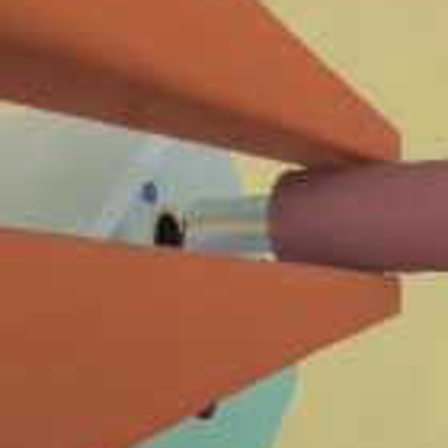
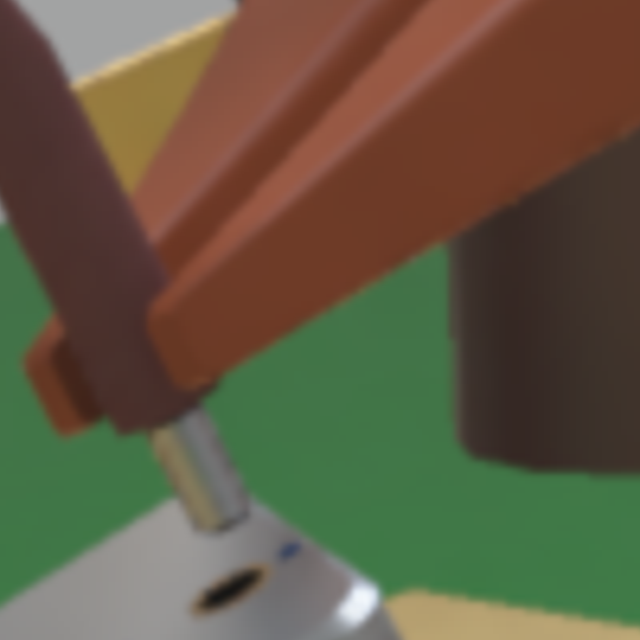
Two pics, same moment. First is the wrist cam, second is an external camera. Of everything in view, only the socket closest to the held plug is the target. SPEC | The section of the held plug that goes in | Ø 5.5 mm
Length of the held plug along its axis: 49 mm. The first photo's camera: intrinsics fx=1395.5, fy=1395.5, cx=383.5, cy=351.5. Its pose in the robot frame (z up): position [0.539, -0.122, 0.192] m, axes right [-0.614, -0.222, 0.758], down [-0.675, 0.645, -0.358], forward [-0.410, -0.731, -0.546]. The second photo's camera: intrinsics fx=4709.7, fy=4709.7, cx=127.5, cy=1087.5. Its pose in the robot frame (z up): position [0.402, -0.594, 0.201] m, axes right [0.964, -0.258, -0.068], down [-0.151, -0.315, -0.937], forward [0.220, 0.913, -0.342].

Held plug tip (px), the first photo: [194, 227]
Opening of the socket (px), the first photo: [168, 242]
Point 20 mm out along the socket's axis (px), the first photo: [359, 230]
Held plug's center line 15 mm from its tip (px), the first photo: [332, 221]
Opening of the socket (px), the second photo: [230, 590]
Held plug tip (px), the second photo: [228, 525]
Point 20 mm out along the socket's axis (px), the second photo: [116, 387]
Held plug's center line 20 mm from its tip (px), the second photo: [119, 311]
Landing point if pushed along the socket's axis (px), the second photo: [252, 568]
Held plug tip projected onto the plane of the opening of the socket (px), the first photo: [153, 230]

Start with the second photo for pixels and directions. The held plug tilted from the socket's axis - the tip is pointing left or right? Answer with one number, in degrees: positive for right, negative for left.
-2

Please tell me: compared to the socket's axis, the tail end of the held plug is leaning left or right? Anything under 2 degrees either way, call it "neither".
Right

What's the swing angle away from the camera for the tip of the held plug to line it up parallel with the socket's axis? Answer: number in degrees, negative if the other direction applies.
8

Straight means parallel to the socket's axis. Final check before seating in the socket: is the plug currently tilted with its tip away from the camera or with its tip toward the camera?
It is tilted with its tip 8° toward the camera.

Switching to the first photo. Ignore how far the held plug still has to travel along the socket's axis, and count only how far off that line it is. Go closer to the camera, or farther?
Farther.
